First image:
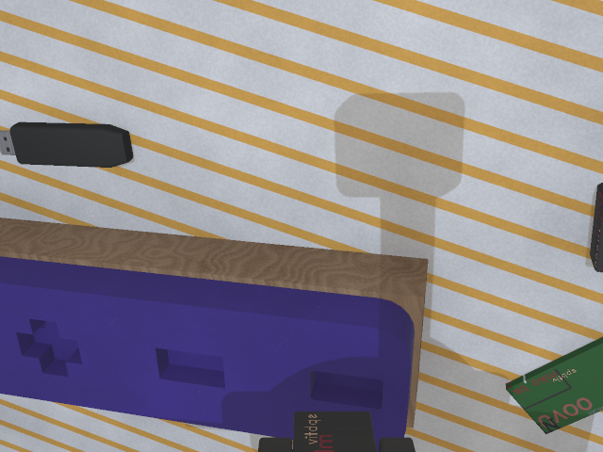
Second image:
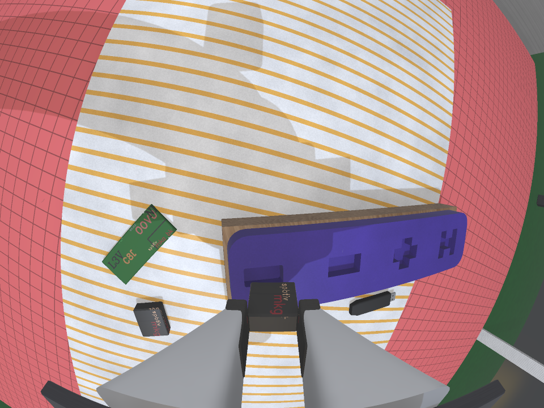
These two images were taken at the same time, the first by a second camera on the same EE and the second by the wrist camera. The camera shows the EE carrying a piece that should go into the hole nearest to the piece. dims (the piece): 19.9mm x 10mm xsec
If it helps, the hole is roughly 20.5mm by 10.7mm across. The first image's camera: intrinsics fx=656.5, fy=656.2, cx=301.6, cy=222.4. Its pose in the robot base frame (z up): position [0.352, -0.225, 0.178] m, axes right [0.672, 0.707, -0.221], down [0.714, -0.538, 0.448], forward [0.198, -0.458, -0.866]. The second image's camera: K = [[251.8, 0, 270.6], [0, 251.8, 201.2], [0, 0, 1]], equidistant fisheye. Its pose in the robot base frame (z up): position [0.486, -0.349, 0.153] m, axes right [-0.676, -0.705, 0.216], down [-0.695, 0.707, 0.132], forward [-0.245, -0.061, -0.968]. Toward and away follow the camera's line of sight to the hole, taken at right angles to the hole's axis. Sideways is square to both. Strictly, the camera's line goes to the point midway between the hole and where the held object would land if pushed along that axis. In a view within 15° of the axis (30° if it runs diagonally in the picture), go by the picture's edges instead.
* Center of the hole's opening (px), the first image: (346,390)
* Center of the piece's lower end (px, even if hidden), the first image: (331,425)
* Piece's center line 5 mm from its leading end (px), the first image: (332,437)
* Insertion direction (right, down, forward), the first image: [0.22, -0.45, 0.87]
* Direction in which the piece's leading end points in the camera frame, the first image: [0.00, -0.32, 0.95]
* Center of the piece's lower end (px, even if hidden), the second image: (272,290)
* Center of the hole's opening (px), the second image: (263,276)
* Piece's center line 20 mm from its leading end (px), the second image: (272,319)
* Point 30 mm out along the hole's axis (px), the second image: (277,305)
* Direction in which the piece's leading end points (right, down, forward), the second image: [0.00, -0.28, 0.96]
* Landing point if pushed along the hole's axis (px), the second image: (266,277)
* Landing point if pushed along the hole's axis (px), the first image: (341,387)

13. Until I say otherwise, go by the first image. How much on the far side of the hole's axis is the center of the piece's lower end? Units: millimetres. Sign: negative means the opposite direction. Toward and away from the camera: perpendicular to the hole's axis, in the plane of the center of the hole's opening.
-0.3

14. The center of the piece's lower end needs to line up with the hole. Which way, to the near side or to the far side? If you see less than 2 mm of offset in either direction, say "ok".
ok

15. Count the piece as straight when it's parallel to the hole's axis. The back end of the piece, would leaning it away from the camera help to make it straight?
Yes

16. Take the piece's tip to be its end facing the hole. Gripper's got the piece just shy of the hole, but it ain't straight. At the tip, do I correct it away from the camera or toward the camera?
Toward

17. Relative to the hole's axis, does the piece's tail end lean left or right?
Right

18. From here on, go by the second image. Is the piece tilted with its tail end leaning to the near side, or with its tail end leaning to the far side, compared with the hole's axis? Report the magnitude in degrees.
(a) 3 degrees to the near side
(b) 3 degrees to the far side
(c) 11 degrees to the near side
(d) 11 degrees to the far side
b

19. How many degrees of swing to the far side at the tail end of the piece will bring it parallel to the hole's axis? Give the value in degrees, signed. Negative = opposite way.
-3

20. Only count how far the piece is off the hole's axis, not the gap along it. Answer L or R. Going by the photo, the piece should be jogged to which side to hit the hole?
L
